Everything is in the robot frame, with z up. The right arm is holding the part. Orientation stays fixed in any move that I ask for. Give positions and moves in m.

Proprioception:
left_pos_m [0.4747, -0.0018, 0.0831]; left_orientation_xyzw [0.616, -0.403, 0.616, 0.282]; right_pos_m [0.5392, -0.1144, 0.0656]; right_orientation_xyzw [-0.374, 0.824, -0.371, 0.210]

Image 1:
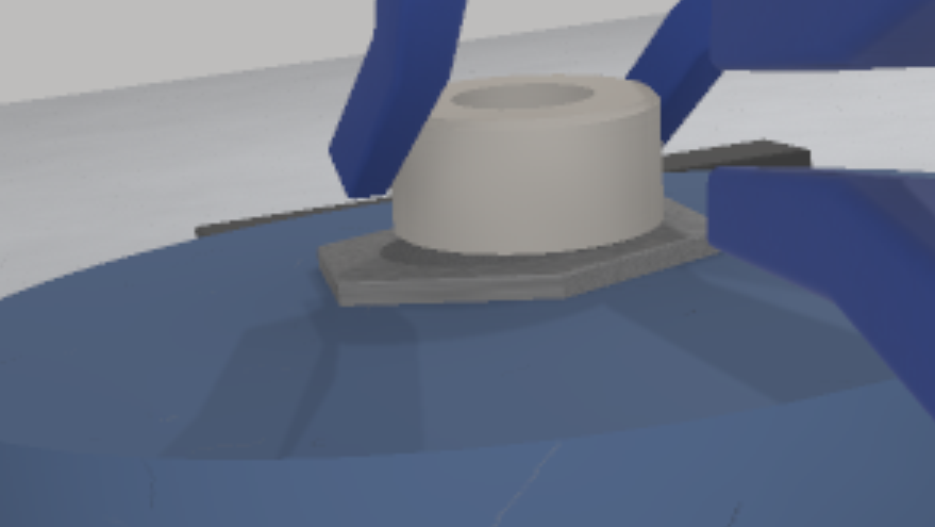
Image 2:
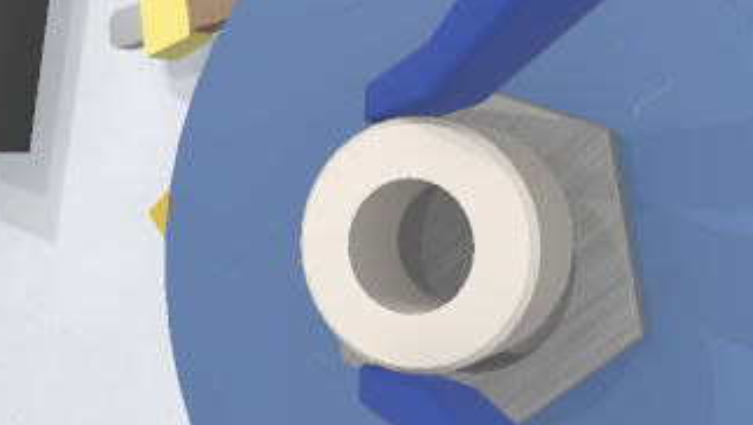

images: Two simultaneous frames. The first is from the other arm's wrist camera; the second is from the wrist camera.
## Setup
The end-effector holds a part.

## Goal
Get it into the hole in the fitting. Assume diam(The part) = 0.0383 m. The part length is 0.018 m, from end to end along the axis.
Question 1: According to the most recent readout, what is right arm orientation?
[-0.374, 0.824, -0.371, 0.210]
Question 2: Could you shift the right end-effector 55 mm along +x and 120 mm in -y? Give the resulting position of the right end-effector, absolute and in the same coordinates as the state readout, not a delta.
[0.5942, -0.2344, 0.0656]
